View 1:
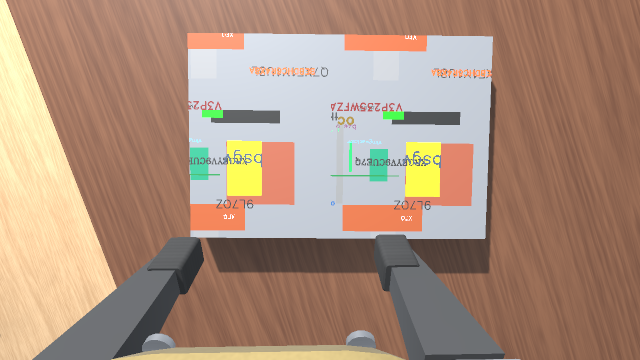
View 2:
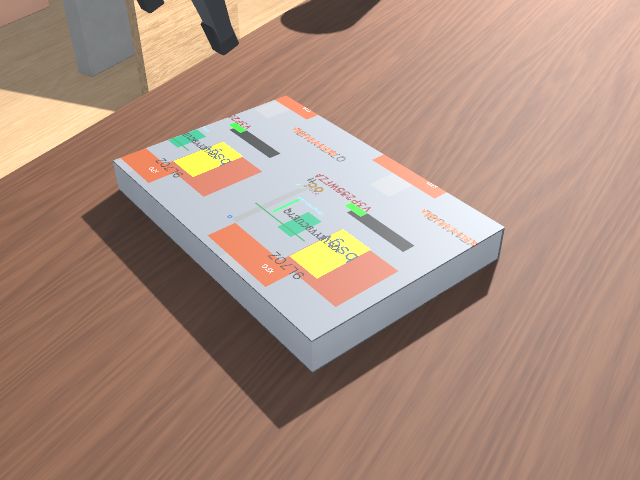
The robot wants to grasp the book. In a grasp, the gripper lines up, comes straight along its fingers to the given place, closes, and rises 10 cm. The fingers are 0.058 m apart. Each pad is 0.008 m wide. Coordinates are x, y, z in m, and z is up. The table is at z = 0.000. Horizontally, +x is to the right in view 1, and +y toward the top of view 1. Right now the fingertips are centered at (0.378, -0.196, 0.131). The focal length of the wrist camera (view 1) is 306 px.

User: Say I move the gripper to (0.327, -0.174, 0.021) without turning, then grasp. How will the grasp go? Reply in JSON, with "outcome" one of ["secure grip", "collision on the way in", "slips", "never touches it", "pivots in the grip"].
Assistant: {"outcome": "collision on the way in"}
